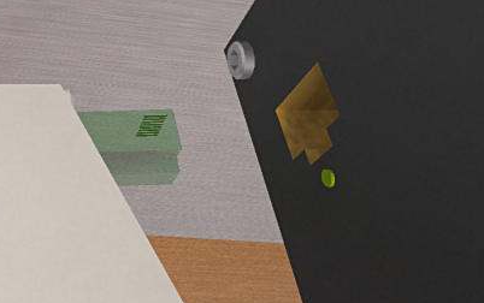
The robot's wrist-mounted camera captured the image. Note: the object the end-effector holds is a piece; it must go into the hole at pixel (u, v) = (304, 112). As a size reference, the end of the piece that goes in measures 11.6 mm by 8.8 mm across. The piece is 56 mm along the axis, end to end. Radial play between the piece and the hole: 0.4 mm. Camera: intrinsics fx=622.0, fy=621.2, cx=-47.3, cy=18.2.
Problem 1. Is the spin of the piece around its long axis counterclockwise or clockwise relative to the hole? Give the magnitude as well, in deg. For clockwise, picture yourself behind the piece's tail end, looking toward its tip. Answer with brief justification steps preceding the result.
Across its tip, its midline runs from (164, 119) to (175, 171)
Matched to the hole, that would run from (163, 119) to (175, 171)
So it's rolled about 1° clockwise
Answer: 1° clockwise

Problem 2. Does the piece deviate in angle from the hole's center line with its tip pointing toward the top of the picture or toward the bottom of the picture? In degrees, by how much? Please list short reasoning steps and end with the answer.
Tip at (169, 144)
10 mm back along its center line: (105, 146)
If it were straight, that would be at (105, 144)
The difference has a component of 2.0 px toward the bottom of the picture
At about 6.49 px/mm, that's 2.0 / 6.49 = 0.3 mm
Its tail end leans asin(0.3 / 10) = 2° that way, so its tip points toward the top of the picture
Answer: 2° up

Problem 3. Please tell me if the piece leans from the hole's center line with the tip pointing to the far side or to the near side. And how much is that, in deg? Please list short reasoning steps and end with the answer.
If it were straight, the piece would be seen about 71° from end-on
It's seen about 75° from end-on
Its tail end leans 75 - 71 = 4° to the far side, so its tip points to the near side
Answer: 4° to the near side

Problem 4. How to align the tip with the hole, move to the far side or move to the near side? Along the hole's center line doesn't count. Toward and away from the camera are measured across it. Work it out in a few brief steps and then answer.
Tip at (169, 144), hole at (304, 112)
Gap along the axis ≈ 10.5 mm
Pushed straight in, it lands at (236, 144)
Its miss has a component of 70.4 px to the far side
Scale that way ≈ 3.51 px/mm
Offset = 70.4 / 3.51 = 20.1 mm
Answer: Near side

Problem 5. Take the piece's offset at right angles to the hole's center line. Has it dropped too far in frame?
Yes

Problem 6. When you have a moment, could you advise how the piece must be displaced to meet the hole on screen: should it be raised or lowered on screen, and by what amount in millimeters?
Raised, 4.4 mm
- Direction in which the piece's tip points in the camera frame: [1.00, -0.04, -0.05]
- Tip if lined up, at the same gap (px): (221, 112)
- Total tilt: 4°
